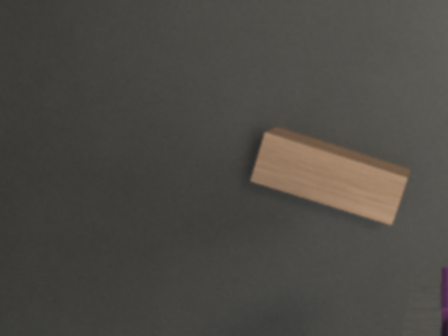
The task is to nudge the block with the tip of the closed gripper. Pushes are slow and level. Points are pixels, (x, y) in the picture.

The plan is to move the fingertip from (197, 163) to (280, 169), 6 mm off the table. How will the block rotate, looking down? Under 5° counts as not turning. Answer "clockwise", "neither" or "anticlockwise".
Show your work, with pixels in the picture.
In the picture, it goes mostly right.
The center of mass is at (333, 174).
The push's line passes through the center of mass.
Pushing right, through the center of mass, slides it with almost no turn.
Answer: neither
